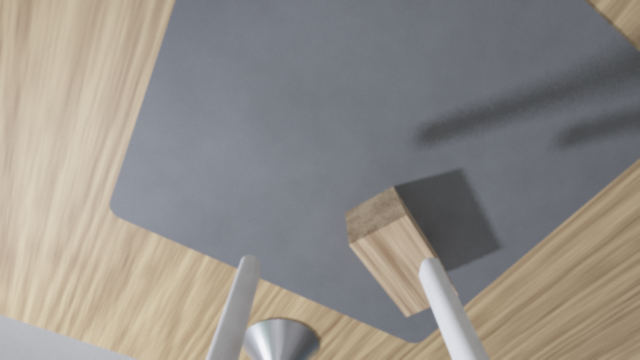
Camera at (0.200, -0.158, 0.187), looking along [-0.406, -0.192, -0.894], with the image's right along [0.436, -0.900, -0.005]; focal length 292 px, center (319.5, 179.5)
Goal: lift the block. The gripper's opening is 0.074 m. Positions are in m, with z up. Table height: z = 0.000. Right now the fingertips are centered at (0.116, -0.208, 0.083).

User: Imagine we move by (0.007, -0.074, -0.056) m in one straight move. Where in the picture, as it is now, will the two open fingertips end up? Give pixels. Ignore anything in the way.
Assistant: (382, 235) and (491, 236)

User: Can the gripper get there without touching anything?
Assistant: No.

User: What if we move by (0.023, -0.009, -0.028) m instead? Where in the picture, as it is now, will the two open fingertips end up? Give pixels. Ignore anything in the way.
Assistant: (301, 202) and (441, 204)

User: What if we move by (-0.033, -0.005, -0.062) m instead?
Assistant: (267, 237) and (372, 238)
